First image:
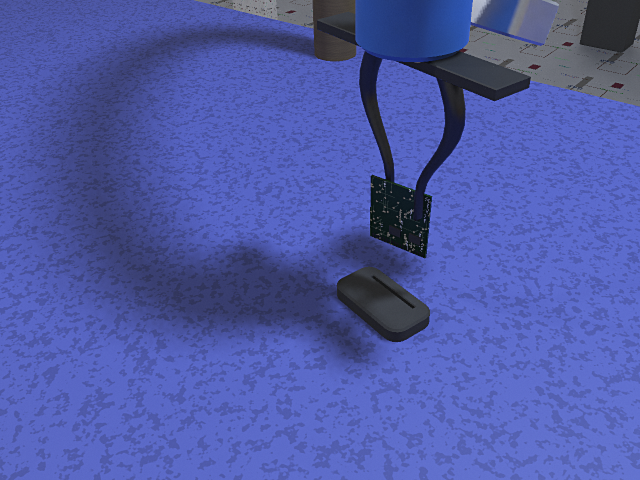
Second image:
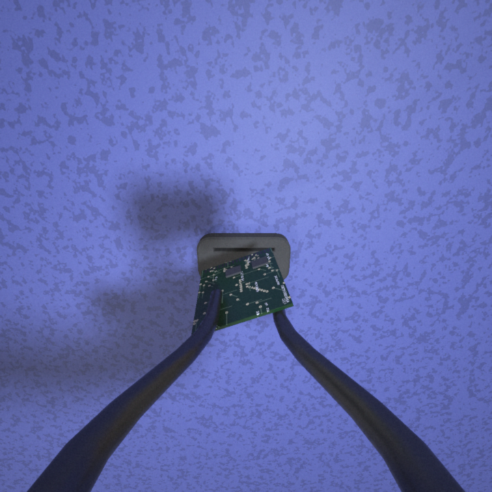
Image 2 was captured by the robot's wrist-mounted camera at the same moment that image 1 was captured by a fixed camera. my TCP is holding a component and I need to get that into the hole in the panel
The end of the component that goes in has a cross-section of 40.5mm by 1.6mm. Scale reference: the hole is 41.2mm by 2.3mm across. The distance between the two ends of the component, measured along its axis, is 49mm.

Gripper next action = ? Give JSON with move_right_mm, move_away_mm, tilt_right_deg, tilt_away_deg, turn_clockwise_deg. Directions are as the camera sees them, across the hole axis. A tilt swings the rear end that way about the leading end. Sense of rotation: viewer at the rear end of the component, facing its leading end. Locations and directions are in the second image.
{"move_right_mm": 4.4, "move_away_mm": 6.2, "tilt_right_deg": -5, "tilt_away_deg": -3, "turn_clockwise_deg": 19}
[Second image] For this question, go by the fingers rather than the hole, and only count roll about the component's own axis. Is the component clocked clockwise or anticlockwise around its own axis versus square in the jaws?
Anticlockwise
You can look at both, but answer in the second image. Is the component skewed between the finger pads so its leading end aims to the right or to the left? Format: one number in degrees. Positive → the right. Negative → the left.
-4.4
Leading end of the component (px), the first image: (397,246)
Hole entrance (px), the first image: (392,290)
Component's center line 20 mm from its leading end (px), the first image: (398,222)
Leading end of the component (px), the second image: (236,260)
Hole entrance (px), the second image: (244,249)
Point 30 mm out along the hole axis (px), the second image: (243,269)
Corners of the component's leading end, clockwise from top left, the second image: (202,270), (270,247), (271,249), (203,272)
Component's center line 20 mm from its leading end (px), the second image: (238,279)
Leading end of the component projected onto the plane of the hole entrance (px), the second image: (238,240)
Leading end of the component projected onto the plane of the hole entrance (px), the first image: (395,283)
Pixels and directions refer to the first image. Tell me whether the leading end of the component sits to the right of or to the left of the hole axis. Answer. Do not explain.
Right
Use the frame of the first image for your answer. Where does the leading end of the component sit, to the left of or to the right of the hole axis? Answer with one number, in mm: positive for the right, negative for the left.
+2
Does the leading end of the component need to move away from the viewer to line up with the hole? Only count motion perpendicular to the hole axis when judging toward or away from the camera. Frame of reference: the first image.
No
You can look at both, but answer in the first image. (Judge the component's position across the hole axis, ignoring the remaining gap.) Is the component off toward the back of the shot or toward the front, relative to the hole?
Toward the back
